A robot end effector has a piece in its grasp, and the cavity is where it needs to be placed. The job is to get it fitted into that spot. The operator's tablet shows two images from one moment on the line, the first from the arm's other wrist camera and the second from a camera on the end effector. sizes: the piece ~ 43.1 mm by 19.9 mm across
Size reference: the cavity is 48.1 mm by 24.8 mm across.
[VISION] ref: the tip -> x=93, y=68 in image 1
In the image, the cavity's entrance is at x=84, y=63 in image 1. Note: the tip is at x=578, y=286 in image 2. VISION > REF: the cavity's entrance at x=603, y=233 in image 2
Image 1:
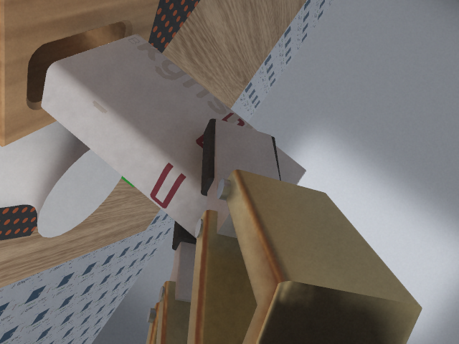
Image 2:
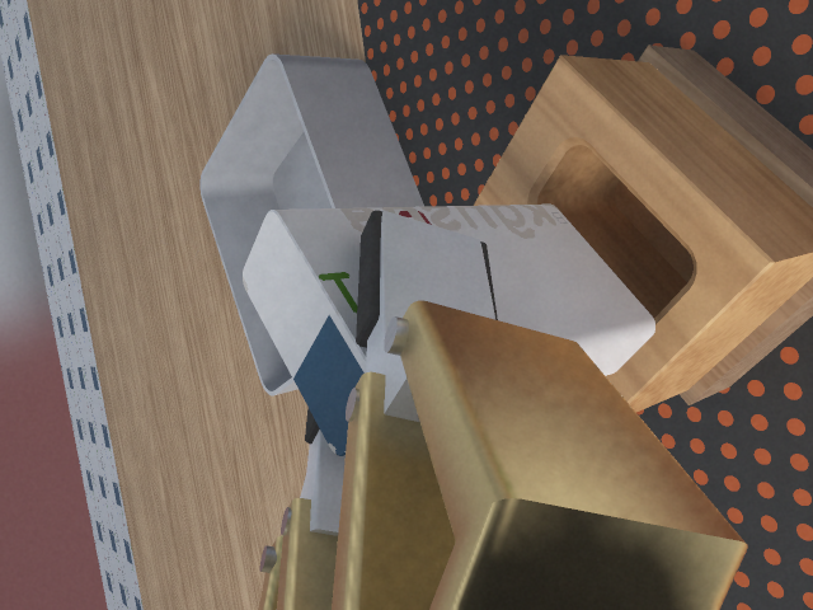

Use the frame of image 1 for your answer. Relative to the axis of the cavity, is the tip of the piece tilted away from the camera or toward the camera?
toward
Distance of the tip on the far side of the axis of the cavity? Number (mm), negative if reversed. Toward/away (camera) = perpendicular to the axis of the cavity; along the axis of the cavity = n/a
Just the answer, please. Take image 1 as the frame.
-12
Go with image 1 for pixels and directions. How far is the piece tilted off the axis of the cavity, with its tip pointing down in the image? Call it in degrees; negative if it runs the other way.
-3
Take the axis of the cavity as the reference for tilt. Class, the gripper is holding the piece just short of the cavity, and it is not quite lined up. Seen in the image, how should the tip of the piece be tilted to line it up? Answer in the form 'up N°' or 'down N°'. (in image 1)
down 3°
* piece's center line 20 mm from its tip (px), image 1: x=136, y=103
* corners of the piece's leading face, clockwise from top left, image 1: x=47, y=63, x=140, y=31, x=126, y=72, x=39, y=111
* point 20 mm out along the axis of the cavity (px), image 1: x=124, y=91
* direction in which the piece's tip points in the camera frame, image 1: [-0.77, -0.63, 0.08]
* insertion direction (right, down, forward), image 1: [-0.80, -0.58, 0.13]
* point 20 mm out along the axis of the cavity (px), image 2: x=552, y=242
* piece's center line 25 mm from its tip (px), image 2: x=512, y=296
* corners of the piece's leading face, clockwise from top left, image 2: x=549, y=198, x=662, y=326, x=608, y=379, x=508, y=253
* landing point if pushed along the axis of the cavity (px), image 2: x=607, y=280
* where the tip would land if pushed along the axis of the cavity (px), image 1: x=68, y=50
